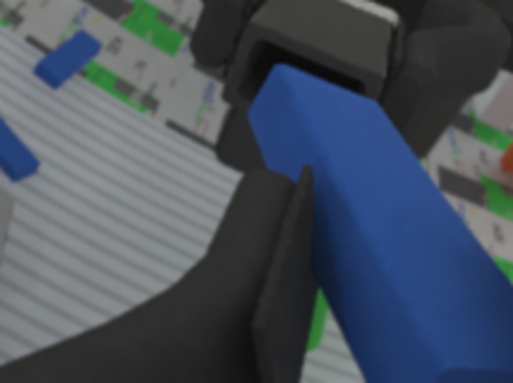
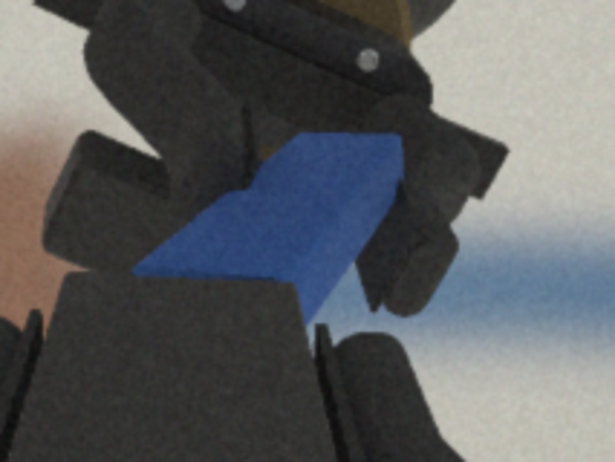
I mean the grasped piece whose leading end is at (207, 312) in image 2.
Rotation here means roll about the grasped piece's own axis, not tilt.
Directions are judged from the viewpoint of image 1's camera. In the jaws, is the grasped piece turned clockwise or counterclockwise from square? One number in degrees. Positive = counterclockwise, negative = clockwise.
-33
